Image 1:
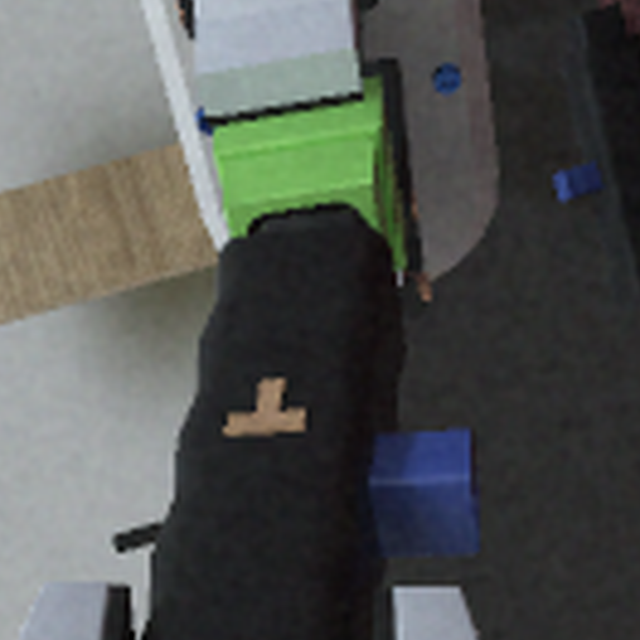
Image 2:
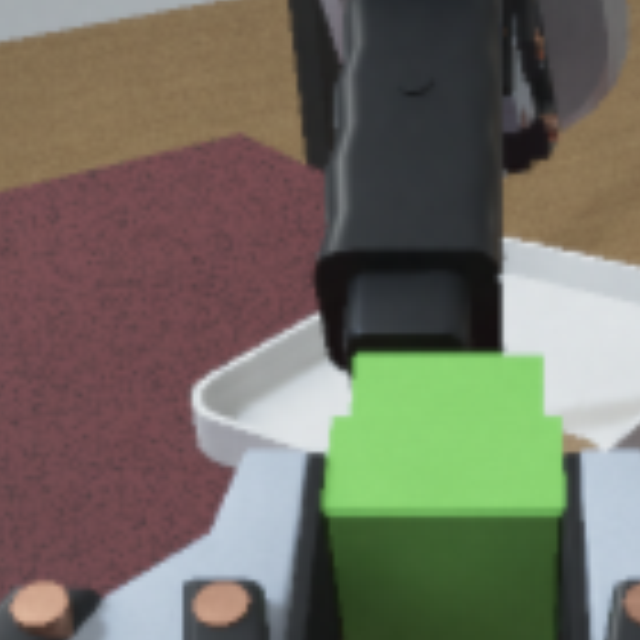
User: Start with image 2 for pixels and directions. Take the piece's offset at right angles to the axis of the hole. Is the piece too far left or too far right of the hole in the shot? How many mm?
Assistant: Left, 5.1 mm
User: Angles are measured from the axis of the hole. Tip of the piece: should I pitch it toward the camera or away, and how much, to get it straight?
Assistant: Toward, 4°
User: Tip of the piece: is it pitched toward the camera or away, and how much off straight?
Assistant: Away, 4°
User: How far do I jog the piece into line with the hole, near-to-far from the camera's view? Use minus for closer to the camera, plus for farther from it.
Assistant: -2.6 mm
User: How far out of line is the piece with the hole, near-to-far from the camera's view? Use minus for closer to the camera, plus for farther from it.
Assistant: +2.6 mm
